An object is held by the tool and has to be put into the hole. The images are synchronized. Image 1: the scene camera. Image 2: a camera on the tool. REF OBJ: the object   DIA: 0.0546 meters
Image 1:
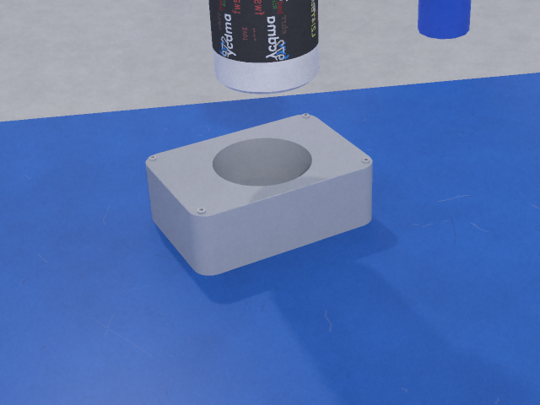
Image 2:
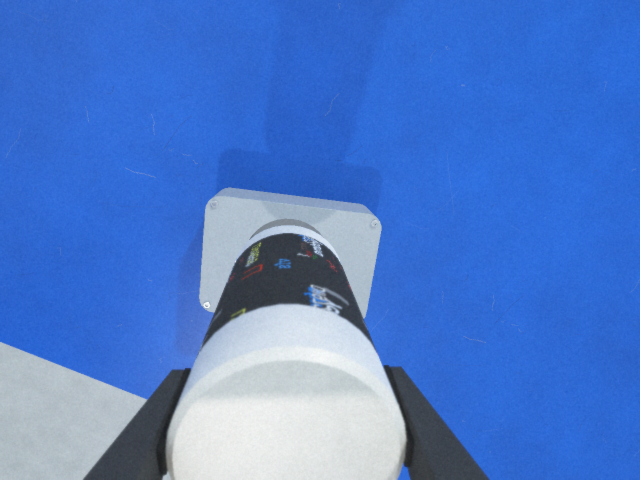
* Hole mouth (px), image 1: [262, 161]
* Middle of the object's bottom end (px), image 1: [266, 73]
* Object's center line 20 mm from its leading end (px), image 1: [265, 37]
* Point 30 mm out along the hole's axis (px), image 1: [259, 112]
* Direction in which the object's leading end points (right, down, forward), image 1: [0.04, 0.85, 0.52]
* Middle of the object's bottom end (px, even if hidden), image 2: [288, 277]
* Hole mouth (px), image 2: [287, 261]
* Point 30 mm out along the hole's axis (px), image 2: [287, 277]
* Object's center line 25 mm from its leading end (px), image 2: [288, 296]
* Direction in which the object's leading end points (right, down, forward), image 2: [-0.08, -0.26, 0.96]
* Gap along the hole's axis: 56.5 mm
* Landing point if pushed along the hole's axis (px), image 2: [288, 246]
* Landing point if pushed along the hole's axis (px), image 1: [271, 168]
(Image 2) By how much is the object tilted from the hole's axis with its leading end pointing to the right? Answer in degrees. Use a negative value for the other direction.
0
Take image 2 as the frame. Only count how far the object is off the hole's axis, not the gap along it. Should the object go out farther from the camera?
Yes
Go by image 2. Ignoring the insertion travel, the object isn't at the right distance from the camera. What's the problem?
It's too close to the camera.
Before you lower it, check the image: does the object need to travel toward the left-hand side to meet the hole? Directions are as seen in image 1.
Yes
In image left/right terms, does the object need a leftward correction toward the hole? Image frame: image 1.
Yes
